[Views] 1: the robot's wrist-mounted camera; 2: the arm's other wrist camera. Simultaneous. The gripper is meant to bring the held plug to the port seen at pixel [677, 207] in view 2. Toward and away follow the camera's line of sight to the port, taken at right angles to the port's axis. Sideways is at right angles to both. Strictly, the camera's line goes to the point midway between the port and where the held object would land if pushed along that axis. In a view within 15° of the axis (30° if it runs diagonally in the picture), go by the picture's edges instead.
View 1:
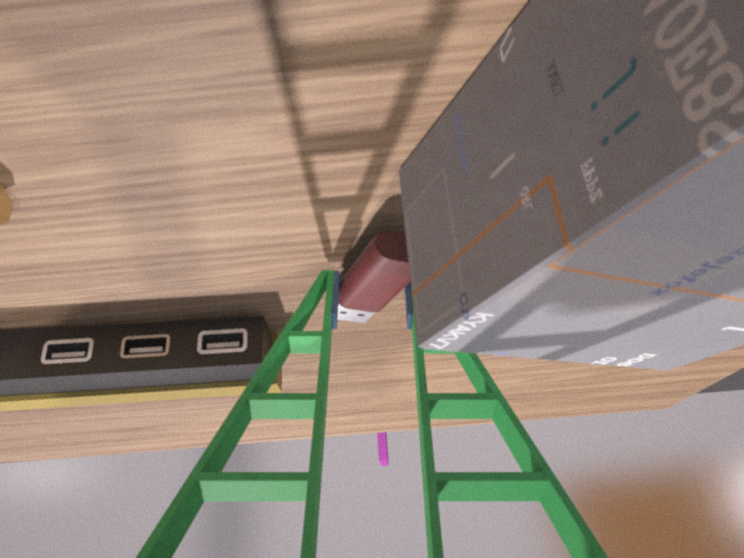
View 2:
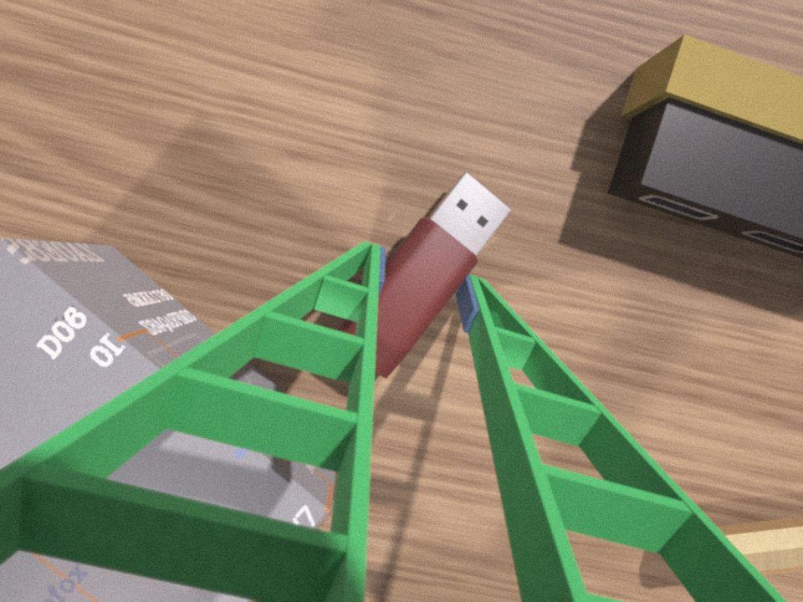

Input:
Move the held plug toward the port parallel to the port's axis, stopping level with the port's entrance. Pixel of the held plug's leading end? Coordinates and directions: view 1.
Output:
(347, 324)
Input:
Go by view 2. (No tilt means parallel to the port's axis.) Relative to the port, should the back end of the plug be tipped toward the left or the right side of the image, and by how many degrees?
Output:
Toward the right side, 19 degrees
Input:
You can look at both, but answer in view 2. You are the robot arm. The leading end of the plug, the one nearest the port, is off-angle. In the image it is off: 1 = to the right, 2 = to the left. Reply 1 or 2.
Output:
1
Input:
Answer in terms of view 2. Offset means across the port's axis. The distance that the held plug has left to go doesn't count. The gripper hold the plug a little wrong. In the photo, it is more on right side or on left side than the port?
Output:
Left side
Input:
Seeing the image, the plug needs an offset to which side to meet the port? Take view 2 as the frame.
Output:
The right
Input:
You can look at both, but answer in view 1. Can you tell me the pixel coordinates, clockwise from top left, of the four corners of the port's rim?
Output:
(202, 334), (243, 332), (243, 347), (201, 350)
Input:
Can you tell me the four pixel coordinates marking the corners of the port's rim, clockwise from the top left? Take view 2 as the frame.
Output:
(643, 199), (655, 196), (713, 216), (698, 217)
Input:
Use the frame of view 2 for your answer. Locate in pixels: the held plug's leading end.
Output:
(486, 191)
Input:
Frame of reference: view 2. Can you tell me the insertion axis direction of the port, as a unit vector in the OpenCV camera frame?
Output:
[0.30, -0.95, -0.04]
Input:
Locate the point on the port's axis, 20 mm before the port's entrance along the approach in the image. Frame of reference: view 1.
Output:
(204, 316)
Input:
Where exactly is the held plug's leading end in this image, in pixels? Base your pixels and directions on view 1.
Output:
(346, 313)
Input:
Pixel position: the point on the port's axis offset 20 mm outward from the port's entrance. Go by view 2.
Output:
(646, 301)
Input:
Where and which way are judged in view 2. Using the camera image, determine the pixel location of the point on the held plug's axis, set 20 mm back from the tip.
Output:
(426, 269)
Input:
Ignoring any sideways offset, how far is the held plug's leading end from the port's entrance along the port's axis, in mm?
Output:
8.5 mm
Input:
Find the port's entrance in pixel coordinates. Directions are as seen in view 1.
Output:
(222, 341)
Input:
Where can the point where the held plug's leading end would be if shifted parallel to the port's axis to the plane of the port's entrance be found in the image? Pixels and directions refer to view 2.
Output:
(499, 151)
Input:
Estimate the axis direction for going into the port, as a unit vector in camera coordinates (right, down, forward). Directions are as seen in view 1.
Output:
[0.00, 0.44, 0.90]
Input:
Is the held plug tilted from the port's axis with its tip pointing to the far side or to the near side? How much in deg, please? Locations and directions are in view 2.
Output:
8 degrees to the far side
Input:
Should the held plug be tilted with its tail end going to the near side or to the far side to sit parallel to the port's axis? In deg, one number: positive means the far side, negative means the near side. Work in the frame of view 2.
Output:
8
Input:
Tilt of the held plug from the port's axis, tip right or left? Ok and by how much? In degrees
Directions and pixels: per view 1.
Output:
18 degrees left
